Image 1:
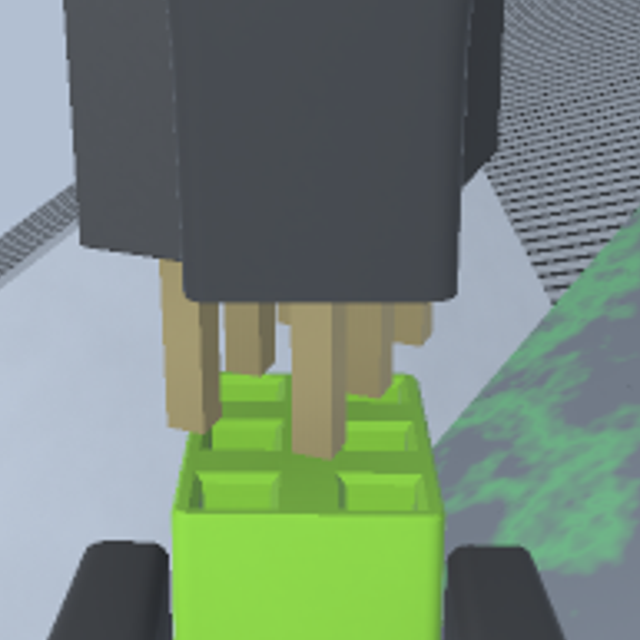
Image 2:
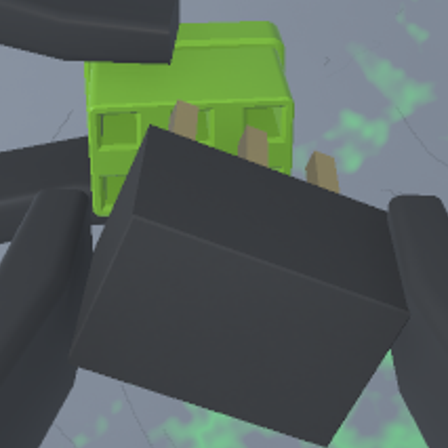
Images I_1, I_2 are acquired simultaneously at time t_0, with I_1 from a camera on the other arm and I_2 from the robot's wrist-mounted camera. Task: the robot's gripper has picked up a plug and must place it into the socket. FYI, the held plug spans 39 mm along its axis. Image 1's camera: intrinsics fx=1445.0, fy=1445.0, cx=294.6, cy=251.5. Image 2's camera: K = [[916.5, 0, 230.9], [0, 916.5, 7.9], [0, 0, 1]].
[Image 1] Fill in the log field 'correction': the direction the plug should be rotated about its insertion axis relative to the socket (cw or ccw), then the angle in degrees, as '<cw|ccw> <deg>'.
ccw 22

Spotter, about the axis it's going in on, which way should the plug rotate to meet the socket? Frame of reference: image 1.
Counterclockwise

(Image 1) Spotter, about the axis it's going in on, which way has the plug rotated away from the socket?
Clockwise

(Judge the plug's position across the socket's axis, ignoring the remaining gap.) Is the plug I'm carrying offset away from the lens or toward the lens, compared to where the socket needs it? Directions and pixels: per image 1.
It's offset away from the lens.

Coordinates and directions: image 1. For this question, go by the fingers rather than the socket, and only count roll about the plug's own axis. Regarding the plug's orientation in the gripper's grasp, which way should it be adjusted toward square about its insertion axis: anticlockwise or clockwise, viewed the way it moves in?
Anticlockwise

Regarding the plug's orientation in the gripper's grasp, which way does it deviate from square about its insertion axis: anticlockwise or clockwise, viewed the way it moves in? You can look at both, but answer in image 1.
Clockwise

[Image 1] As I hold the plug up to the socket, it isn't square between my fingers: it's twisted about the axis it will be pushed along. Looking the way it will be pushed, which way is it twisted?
Clockwise

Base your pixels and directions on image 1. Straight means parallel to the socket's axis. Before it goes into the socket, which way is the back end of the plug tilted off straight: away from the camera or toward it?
The back end is tilted 7° toward the camera.

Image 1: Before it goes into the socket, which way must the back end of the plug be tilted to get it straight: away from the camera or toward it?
The back end must be tilted 7° away from the camera.

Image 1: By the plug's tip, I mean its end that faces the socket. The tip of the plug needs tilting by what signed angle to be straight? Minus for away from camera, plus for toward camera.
+7°
